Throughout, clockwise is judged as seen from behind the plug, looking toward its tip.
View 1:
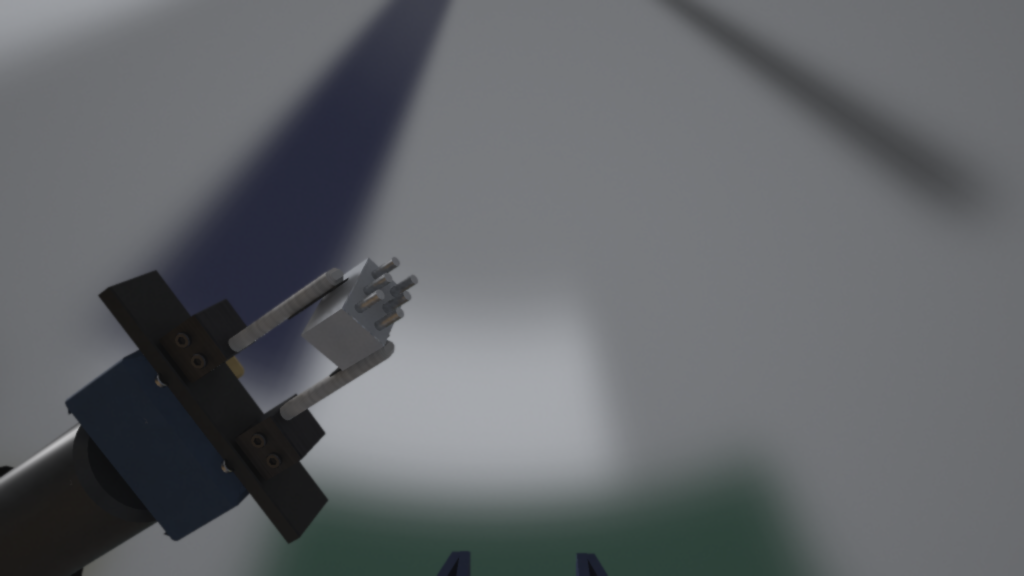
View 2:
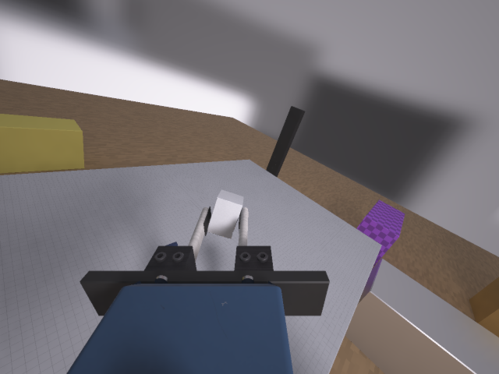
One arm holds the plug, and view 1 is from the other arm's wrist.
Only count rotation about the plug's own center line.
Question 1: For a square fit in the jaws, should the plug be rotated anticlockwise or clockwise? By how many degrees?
19 degrees anticlockwise
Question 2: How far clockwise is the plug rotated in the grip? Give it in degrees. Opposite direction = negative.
19
